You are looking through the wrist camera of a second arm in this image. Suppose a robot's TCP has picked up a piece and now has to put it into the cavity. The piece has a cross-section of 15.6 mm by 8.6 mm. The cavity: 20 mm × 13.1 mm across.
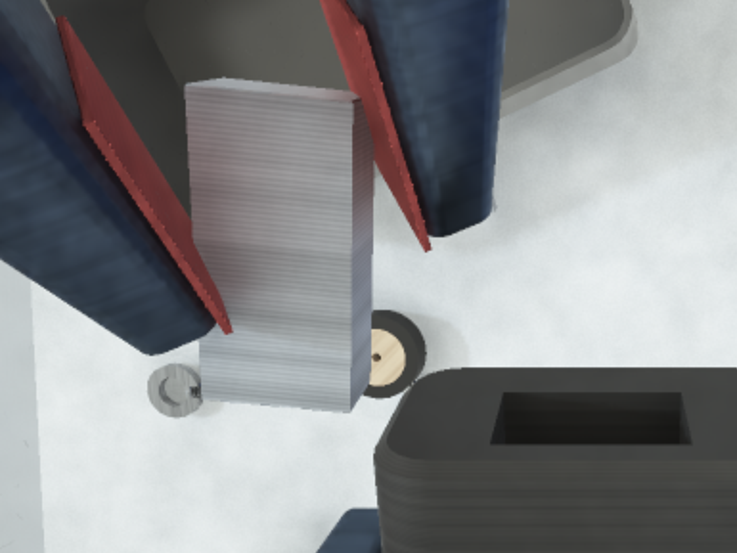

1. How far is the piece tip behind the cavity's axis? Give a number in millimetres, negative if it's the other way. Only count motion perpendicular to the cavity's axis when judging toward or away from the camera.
+11.1
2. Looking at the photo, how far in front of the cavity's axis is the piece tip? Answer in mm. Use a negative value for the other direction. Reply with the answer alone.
-11.1
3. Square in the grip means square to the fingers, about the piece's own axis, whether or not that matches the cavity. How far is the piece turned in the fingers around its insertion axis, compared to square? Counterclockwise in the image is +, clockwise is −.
-24°
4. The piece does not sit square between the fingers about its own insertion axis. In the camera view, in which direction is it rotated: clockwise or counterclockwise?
Clockwise
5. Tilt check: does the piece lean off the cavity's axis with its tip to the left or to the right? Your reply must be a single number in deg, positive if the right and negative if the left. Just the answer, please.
-6
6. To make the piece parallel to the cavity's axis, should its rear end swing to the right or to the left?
Left
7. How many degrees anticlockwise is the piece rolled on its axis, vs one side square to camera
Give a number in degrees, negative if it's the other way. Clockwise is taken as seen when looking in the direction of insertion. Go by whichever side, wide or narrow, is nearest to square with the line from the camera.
-19
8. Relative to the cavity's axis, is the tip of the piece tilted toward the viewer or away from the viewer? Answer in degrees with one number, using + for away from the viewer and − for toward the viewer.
+2
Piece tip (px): (290, 391)
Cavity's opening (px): (591, 416)
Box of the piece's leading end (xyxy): [201, 369, 370, 414]
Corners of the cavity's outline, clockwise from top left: (503, 392), (681, 392), (692, 444), (489, 444)
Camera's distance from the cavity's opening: 9.2 cm
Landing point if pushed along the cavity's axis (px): (291, 399)
